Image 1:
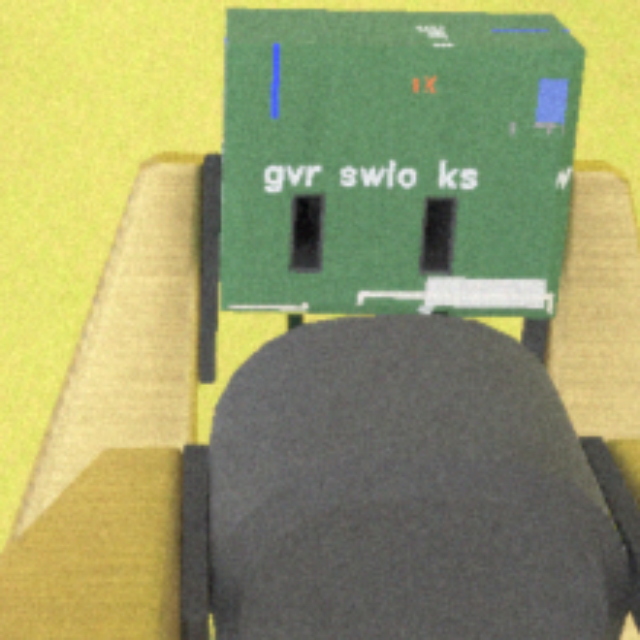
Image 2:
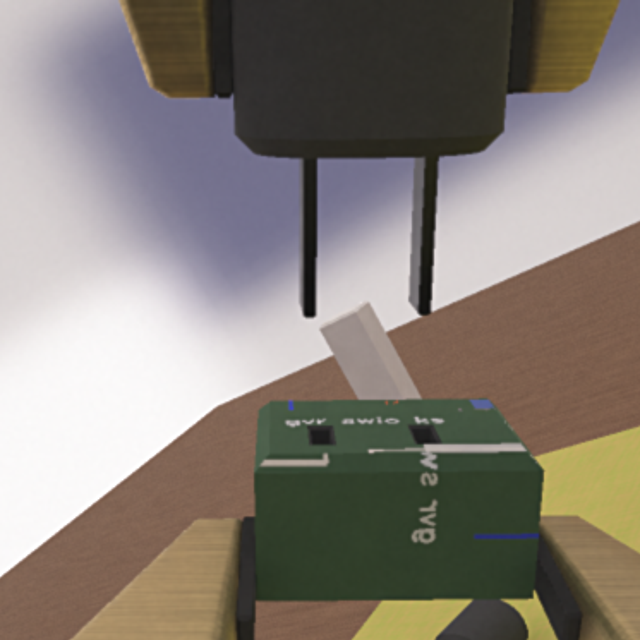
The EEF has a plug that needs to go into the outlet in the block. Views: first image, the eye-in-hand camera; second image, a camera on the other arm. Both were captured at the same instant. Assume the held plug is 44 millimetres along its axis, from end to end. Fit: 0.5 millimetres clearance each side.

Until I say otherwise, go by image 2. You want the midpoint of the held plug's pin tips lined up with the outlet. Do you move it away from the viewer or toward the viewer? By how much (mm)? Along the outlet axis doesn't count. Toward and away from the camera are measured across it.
4.9 mm away
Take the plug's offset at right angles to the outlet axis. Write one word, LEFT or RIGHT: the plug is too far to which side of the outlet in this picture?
LEFT
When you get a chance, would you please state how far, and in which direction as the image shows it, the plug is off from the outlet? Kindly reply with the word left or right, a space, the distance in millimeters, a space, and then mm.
left 1.4 mm
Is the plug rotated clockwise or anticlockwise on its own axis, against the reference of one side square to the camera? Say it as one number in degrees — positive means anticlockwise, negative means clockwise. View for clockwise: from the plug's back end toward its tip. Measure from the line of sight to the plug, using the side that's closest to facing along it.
7
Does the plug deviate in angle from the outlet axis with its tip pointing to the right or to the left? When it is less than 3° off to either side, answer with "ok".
ok
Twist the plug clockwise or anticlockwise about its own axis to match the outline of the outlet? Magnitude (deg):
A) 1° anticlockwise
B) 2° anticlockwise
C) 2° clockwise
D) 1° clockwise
C
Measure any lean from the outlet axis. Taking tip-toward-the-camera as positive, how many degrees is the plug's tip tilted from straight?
-2 degrees
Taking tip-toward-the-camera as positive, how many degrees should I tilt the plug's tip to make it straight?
2 degrees
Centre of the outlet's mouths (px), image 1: (372, 234)
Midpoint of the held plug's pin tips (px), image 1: (365, 343)
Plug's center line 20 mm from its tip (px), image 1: (387, 449)
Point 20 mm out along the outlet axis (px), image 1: (394, 309)
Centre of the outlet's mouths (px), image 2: (372, 434)
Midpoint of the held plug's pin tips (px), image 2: (363, 311)
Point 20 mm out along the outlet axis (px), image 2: (376, 270)
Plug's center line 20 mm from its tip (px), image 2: (368, 123)
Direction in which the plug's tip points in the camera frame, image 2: [0.01, 0.92, 0.39]
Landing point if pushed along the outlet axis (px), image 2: (361, 446)
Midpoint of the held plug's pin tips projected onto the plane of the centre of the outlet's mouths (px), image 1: (351, 280)
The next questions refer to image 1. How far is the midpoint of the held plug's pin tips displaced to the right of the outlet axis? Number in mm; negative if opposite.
-3.1
